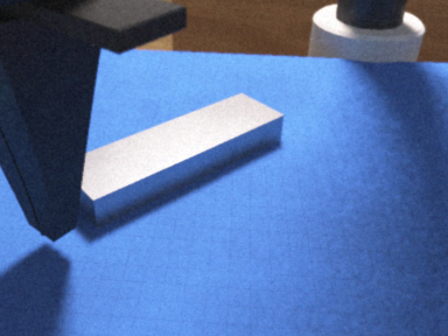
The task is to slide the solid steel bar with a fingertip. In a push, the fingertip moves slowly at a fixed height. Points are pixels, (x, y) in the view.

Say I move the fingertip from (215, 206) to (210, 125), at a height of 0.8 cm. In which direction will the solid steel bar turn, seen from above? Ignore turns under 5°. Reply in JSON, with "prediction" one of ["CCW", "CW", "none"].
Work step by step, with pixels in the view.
In the view, it goes mostly up.
The center of mass is at (180, 150).
The push's line passes right of the center of mass.
Pushing up, right of the center of mass, turns it counterclockwise.
Answer: {"prediction": "CCW"}
